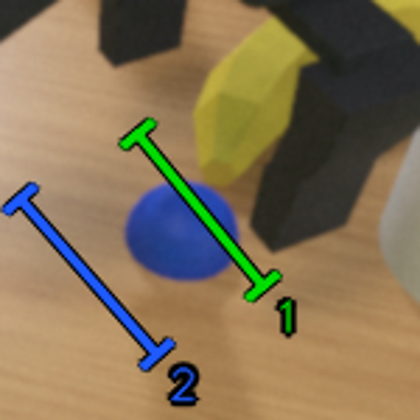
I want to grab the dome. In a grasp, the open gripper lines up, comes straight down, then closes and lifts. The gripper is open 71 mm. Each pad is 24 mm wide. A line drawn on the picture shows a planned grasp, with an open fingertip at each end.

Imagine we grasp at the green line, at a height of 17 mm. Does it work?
No.
